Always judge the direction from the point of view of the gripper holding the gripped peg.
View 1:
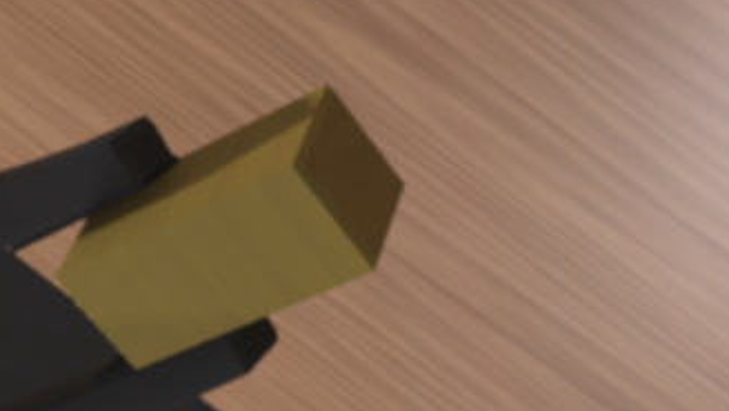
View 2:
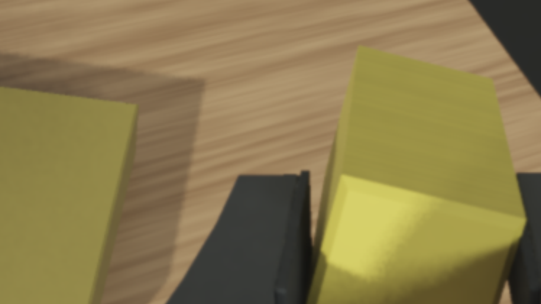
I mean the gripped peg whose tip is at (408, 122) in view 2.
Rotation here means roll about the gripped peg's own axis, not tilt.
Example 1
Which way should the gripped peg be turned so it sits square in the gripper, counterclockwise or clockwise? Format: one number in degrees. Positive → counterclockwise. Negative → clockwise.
15
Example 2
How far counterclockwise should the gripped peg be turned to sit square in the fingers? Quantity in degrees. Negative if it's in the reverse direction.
15
